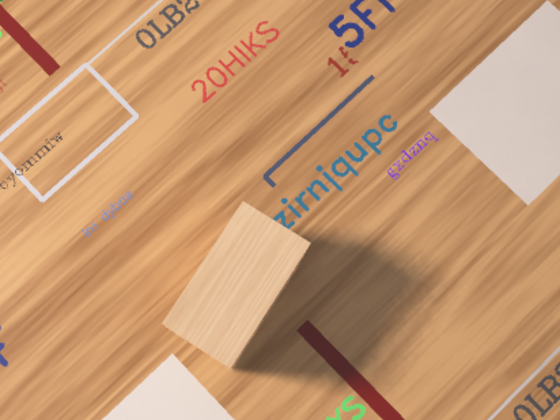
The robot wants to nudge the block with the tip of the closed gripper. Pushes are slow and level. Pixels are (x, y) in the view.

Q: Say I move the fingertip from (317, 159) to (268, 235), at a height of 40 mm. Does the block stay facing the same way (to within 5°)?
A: Yes

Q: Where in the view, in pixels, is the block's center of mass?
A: (237, 290)

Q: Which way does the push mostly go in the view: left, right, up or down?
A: down
